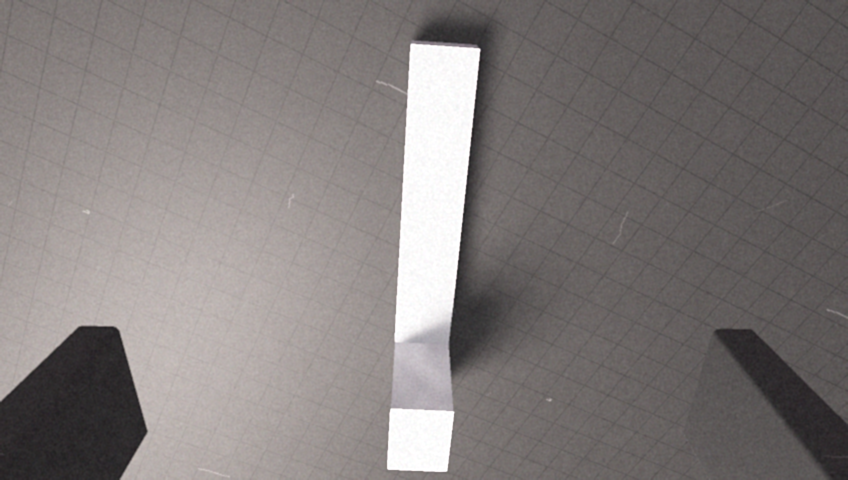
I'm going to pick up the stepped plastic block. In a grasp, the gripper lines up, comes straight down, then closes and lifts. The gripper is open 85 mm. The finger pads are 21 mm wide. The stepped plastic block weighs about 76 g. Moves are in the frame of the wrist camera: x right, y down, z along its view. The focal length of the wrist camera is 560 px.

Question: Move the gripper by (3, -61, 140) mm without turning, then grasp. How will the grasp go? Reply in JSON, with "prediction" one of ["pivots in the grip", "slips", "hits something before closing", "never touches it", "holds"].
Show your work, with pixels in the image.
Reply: Open fingertips: (321, 140) and (533, 142)
Their height above the table: 7 mm
Way in: clear.
The fingers overlap it by 4 mm from their tips.
Width at the pads: 24 mm
Once gripped, the pads press on it head-on.
Weight: about 76 g
Center of mass: (424, 314), 76 mm horizontally from the middle of where it's gripped
The pads can hold that.
Answer: {"prediction": "holds"}

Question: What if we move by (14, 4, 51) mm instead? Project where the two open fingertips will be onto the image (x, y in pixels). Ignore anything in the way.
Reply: (300, 345) and (650, 347)

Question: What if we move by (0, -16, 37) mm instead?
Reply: (222, 267) and (614, 269)
